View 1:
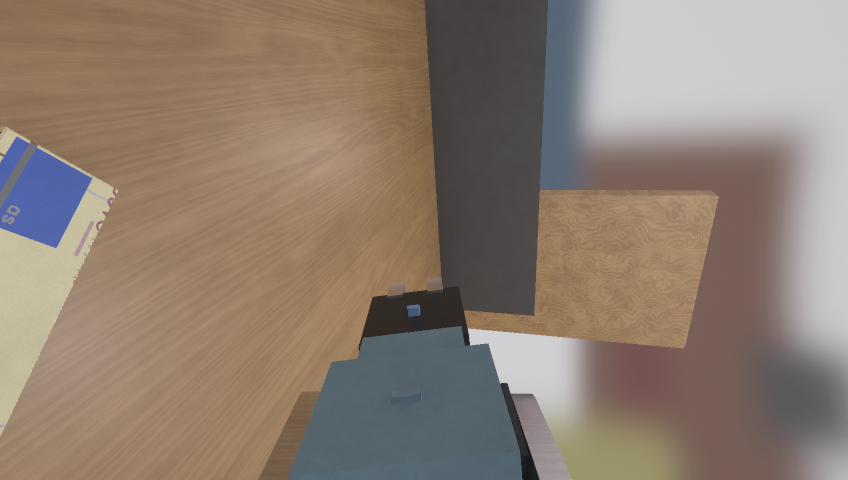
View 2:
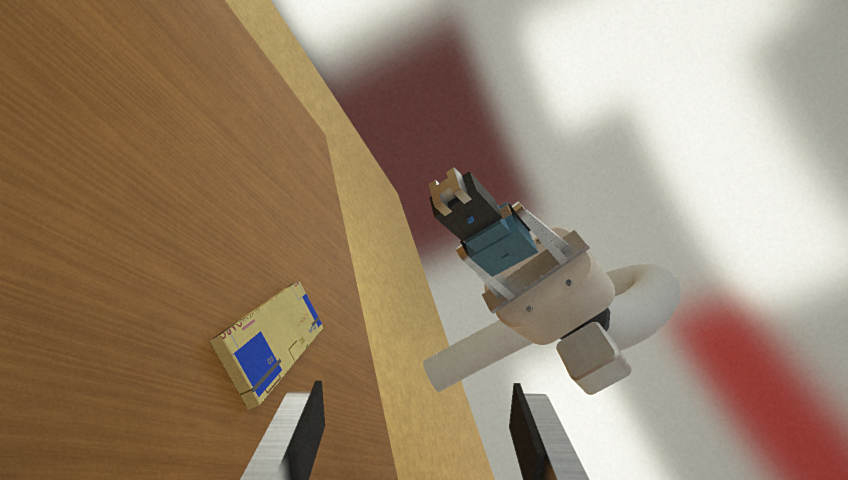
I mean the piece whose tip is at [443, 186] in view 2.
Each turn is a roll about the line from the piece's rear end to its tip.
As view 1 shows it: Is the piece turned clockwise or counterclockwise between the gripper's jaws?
Counterclockwise
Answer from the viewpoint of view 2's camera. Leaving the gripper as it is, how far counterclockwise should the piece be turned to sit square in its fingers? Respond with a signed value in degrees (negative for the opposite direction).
+9
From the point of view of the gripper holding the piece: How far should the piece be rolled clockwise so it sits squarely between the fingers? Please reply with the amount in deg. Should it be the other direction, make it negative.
+9
